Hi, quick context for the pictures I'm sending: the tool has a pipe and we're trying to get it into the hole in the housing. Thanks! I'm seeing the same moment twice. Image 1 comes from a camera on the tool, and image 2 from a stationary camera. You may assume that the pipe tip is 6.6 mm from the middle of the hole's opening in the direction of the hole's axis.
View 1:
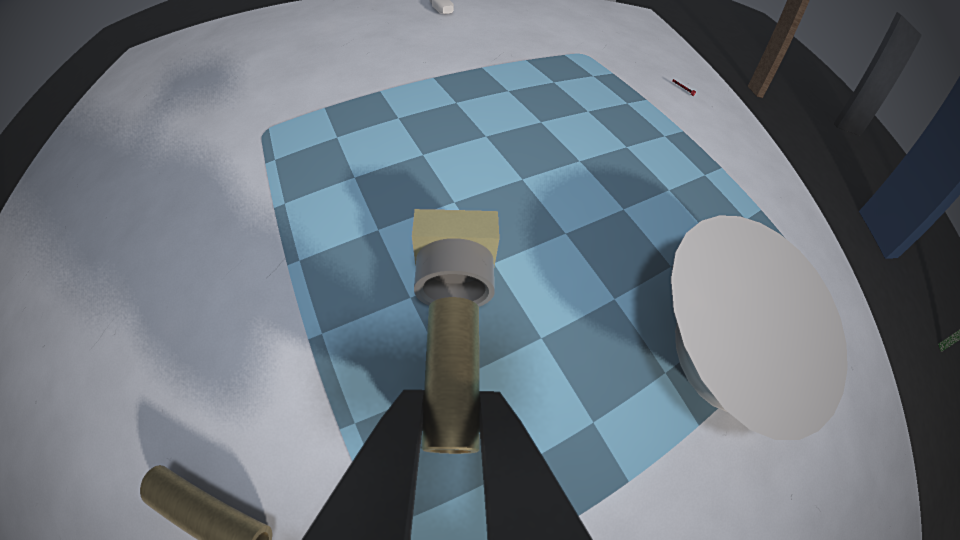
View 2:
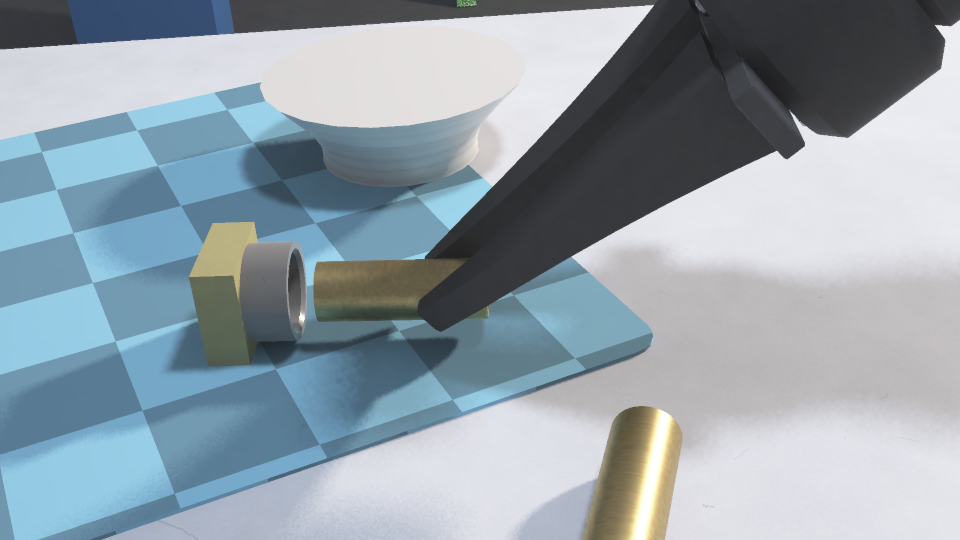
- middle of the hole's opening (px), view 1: x=454, y=292
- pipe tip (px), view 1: x=453, y=308
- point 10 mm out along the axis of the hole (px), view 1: x=453, y=316
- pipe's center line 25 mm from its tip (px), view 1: x=452, y=374
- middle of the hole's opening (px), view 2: x=297, y=290
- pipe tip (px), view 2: x=318, y=291
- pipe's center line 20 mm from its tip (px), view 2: x=384, y=290
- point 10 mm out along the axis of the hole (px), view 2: x=329, y=289
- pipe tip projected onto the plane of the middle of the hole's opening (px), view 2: x=297, y=292
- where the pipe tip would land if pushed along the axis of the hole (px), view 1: x=454, y=293
